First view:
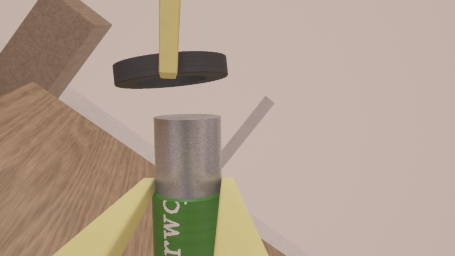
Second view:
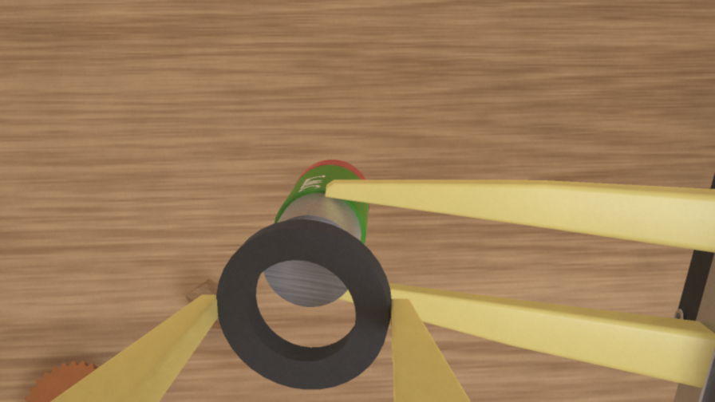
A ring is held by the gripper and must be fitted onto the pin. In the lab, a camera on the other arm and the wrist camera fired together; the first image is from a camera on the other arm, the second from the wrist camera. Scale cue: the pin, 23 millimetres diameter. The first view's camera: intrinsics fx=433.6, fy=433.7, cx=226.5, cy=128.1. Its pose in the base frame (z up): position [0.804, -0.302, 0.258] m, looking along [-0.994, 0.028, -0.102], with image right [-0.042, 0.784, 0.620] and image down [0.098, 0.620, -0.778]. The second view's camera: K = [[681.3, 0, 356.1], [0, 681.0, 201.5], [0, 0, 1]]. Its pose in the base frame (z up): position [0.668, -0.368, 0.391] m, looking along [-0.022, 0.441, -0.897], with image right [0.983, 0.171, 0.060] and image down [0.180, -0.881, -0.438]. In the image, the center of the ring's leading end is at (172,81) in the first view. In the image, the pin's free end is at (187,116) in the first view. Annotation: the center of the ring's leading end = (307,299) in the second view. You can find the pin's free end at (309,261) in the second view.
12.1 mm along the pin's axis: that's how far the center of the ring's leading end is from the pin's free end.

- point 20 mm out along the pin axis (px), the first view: (186,57)
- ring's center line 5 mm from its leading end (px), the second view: (302,309)
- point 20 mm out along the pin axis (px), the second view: (299,290)
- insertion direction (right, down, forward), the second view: [0.04, -0.21, 0.98]
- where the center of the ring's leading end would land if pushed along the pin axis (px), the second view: (313,281)
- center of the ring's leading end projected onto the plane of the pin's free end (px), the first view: (173,117)

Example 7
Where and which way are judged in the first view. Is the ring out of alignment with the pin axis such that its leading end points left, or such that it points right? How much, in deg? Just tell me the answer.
right, 5°

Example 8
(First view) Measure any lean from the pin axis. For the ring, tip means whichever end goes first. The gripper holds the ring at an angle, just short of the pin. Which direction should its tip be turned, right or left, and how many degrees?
Left, 5 degrees

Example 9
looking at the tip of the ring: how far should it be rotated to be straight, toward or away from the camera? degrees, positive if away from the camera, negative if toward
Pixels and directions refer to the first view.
+7°

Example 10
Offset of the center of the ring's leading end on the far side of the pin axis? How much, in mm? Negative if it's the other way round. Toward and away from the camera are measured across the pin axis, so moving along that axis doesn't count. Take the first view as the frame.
-1

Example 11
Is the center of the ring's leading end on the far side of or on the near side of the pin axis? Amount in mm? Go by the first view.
near side, 1 mm

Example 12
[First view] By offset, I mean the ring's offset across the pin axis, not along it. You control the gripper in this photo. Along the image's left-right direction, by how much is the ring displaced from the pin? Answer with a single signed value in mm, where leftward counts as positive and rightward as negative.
+5 mm

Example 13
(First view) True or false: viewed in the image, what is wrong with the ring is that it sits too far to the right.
False

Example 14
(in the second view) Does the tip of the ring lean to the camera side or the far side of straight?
It leans to the camera side, by 7°.

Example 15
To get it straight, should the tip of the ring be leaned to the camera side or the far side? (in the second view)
Lean it 7° to the far side.
